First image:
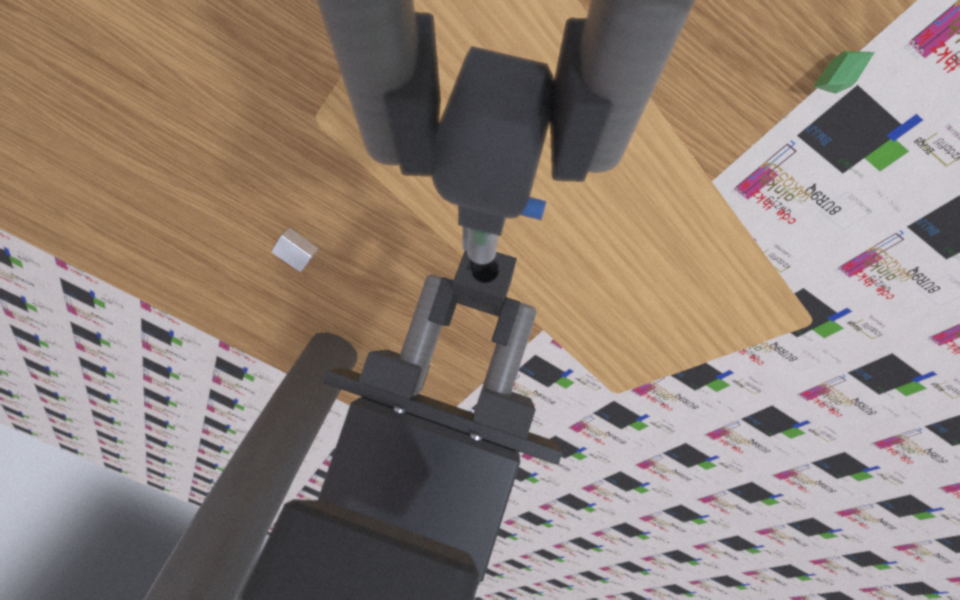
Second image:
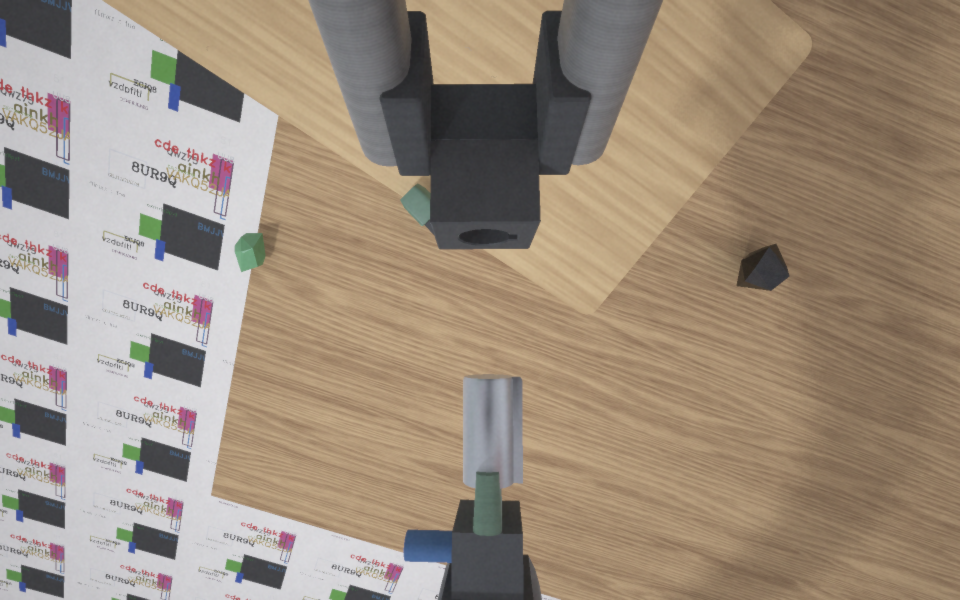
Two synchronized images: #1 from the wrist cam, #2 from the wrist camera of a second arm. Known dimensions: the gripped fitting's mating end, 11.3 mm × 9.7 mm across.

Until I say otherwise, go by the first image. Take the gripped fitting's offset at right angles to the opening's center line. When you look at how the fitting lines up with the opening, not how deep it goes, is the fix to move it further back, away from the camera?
Yes

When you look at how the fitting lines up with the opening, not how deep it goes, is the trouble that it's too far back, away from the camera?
No

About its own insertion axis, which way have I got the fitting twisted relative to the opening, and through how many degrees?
Counterclockwise, through 3 degrees.

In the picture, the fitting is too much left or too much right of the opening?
Too much left

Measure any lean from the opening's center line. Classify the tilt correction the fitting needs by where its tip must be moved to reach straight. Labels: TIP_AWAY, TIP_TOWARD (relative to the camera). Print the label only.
TIP_AWAY

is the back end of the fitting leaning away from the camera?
yes

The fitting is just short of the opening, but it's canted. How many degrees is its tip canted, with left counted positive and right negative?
+2°

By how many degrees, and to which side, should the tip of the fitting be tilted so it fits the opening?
2° to the right

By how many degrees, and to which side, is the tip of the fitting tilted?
2° to the left
